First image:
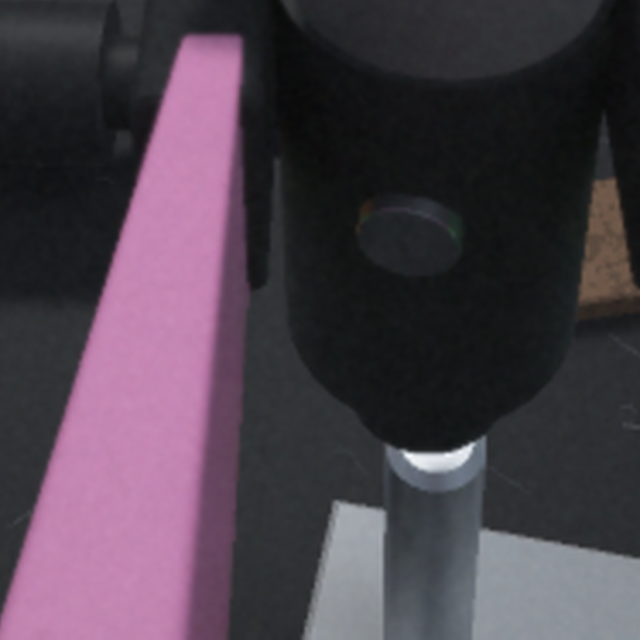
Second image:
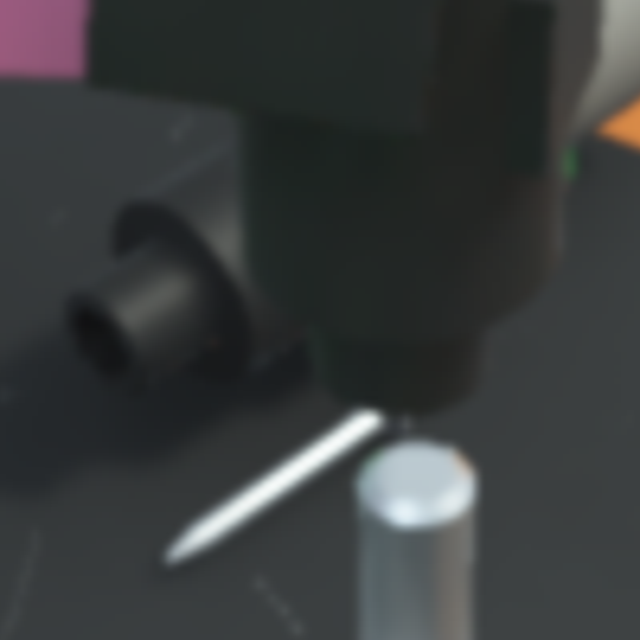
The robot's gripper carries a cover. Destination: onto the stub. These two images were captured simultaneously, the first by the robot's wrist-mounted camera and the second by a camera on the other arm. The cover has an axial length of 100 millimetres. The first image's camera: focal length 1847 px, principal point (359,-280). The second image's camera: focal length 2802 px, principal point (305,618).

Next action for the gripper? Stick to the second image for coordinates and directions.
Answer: Shift the cover 1.4 mm right and 1.5 mm to the near side. Then slide it straight on.
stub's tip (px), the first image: (436,437)
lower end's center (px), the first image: (426,383)
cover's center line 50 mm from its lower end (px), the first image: (442,39)
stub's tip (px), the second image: (416,473)
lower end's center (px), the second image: (400,361)
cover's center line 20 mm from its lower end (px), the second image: (400,181)
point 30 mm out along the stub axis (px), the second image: (417,215)
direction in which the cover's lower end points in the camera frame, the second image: [0.03, 0.68, 0.73]
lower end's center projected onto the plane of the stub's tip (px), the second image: (401,462)
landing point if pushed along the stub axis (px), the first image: (424,451)

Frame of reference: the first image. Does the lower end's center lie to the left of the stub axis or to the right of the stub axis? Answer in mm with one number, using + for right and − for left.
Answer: -1.2

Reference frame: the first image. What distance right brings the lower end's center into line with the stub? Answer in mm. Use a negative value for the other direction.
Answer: 1.2
